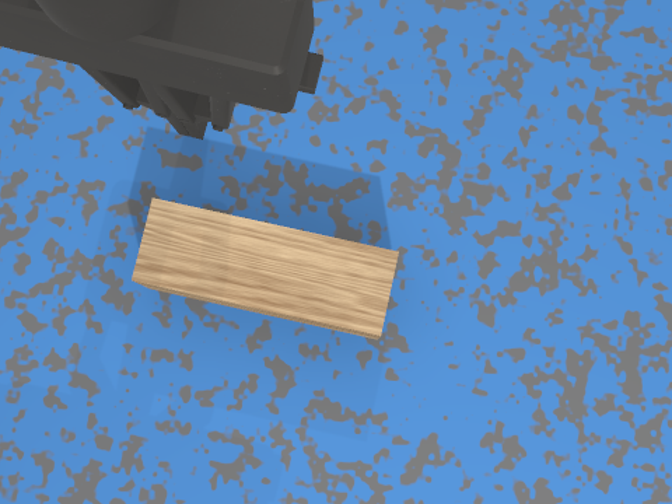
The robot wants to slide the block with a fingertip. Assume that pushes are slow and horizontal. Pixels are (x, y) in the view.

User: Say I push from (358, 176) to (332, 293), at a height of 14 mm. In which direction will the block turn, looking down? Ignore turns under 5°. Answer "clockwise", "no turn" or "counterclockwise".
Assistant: clockwise
